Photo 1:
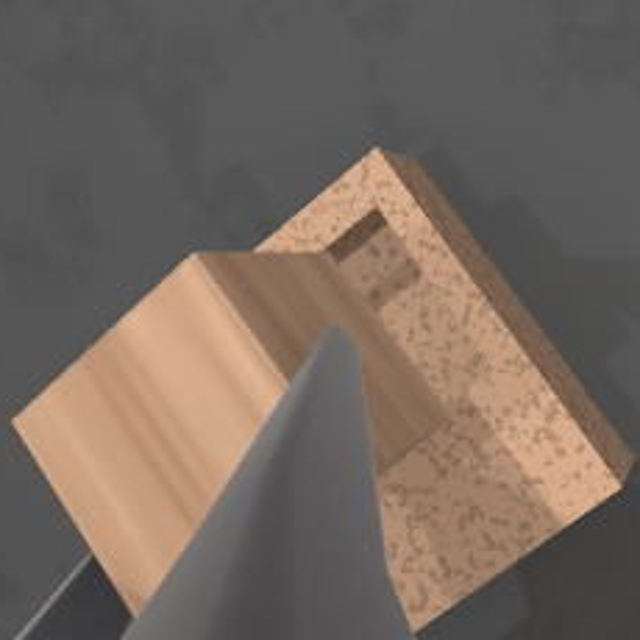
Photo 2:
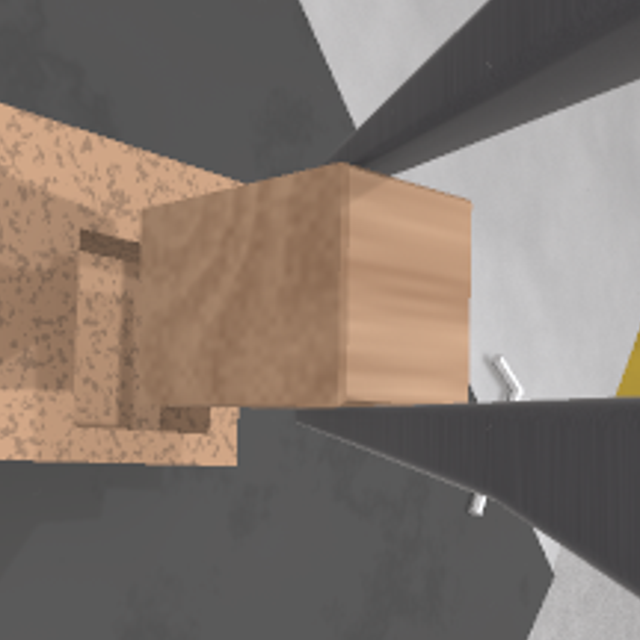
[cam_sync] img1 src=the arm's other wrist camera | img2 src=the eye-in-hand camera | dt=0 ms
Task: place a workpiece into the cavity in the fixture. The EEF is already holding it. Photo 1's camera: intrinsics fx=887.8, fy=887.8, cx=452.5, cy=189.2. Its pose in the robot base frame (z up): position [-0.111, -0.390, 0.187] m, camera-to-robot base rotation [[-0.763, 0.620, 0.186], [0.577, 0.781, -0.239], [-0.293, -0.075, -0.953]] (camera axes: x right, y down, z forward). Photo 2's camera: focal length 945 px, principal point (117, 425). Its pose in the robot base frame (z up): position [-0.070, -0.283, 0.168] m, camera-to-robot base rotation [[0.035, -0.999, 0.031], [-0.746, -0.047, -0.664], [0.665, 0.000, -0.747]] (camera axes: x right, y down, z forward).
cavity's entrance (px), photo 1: (357, 345)
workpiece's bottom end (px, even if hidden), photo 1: (317, 395)
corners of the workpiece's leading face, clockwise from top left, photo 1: (197, 378), (329, 259), (448, 414), (304, 533)
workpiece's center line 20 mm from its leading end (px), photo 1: (262, 415)
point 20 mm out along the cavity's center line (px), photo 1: (312, 356)
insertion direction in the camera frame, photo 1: [0.29, 0.08, 0.95]
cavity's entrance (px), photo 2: (148, 338)
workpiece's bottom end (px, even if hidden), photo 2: (206, 315)
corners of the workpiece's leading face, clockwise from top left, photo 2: (141, 215), (265, 238), (263, 403), (139, 401)
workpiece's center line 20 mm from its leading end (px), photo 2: (289, 307)
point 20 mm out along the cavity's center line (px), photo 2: (219, 330)
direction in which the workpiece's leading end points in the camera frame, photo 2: [-0.65, -0.02, 0.76]
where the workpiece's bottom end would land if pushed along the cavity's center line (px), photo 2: (126, 324)
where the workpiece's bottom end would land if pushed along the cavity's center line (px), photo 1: (367, 378)
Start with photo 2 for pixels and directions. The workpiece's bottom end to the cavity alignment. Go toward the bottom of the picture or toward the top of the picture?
down
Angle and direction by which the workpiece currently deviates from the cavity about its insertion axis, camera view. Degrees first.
3° counterclockwise
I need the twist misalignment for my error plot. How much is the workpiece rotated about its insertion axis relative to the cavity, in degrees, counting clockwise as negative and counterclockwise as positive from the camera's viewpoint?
3°
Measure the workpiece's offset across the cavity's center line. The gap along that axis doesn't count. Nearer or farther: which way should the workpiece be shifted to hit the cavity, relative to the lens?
Farther
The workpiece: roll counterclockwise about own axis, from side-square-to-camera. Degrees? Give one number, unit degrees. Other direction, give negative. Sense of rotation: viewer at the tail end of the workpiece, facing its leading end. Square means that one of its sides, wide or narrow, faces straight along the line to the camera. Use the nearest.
-8
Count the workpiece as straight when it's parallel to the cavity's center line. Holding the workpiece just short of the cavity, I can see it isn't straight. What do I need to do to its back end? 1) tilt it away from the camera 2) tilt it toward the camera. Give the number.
1
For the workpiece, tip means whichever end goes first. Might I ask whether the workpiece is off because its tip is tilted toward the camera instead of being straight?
No
